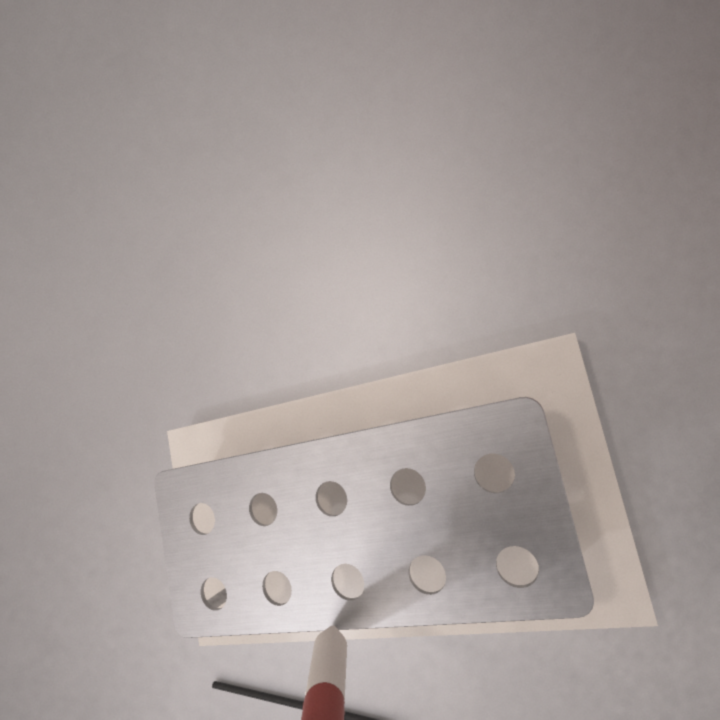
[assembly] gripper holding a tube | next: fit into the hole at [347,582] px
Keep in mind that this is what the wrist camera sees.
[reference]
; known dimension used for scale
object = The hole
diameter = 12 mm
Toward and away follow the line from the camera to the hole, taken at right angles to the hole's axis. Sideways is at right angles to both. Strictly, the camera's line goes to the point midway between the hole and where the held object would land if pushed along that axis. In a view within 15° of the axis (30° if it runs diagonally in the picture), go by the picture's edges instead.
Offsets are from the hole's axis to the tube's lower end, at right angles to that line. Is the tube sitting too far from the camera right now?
Yes

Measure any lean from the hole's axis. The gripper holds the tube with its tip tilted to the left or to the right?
The tip is tilted to the left.
